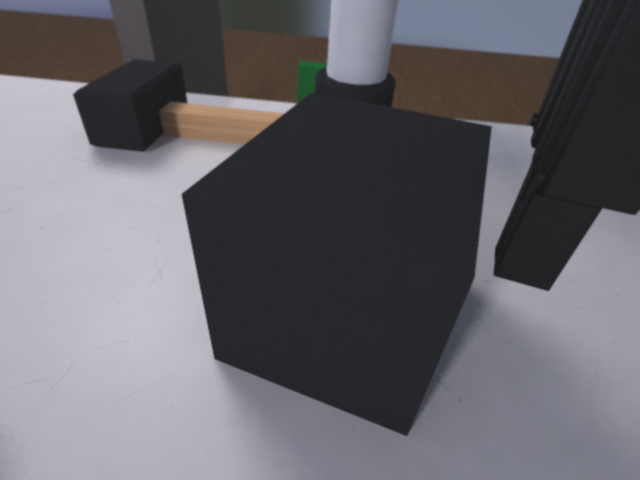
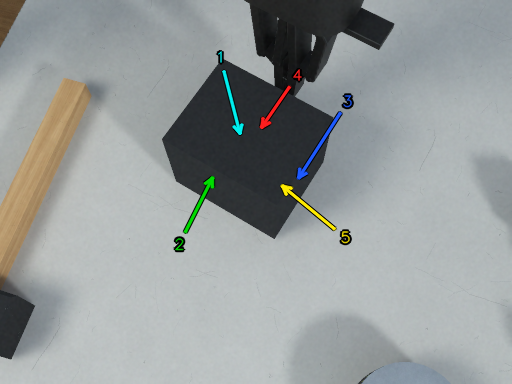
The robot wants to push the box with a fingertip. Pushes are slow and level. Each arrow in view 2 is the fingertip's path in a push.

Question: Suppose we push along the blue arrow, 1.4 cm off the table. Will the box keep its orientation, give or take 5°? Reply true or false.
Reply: false

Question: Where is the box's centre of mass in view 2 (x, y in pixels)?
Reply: (249, 151)
